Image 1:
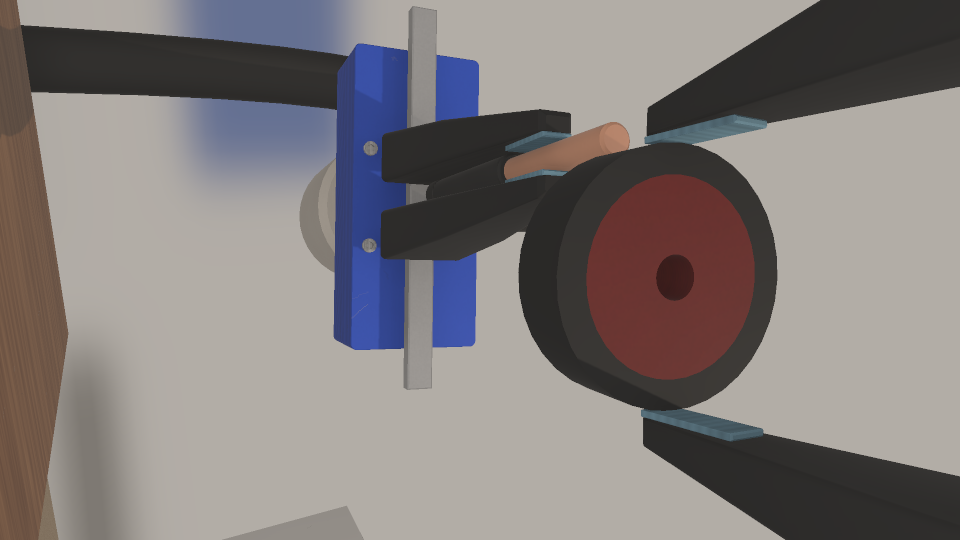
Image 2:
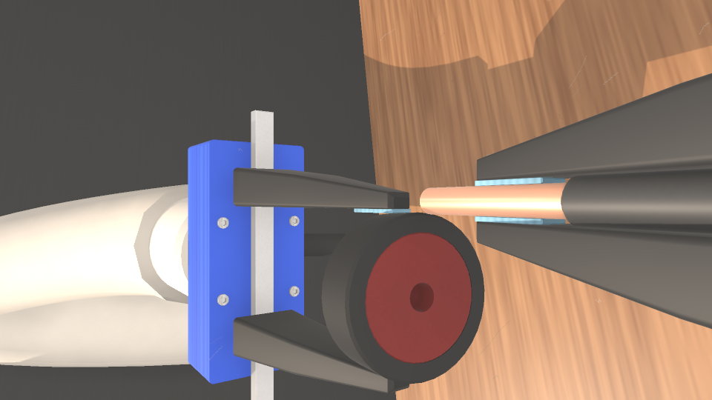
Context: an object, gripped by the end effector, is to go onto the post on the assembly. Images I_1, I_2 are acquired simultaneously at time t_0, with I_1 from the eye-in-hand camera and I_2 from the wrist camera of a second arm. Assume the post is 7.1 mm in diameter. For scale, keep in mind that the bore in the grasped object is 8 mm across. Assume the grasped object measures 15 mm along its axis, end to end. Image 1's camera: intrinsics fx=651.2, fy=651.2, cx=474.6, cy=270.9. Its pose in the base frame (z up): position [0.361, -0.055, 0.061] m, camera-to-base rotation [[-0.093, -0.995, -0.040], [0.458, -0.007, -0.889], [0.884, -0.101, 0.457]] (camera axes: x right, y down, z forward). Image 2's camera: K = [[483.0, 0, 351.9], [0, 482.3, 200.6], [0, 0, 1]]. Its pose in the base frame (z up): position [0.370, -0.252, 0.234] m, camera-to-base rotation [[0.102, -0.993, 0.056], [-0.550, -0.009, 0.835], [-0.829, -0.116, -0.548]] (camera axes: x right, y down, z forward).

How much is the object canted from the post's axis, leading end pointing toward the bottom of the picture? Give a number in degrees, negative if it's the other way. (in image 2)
-2

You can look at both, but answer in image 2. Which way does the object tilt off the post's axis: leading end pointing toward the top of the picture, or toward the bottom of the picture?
Up

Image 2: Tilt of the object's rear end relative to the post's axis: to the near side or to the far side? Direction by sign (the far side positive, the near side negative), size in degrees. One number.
1

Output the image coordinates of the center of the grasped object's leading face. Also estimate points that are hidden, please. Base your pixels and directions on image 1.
(624, 273)

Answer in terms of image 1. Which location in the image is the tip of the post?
(616, 139)

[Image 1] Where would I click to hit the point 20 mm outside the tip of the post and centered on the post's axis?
(687, 116)

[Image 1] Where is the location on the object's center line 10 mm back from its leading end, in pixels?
(657, 276)

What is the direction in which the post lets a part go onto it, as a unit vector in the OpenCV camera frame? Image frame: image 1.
[-0.39, 0.00, 0.92]

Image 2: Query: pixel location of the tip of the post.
(428, 201)

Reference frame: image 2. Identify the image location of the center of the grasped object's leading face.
(422, 297)

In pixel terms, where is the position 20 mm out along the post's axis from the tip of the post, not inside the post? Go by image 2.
(388, 201)

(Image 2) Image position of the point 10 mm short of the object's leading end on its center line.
(401, 292)

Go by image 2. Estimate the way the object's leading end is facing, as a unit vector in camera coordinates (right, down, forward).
[0.47, -0.04, -0.88]

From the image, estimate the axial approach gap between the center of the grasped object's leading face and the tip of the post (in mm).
1.5

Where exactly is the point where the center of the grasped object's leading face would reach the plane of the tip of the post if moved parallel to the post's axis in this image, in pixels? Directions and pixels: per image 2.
(425, 298)

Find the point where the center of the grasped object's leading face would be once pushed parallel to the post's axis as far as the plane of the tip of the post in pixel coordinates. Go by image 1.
(620, 273)

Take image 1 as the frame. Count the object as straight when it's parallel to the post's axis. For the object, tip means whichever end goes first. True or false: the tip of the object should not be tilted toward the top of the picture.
True
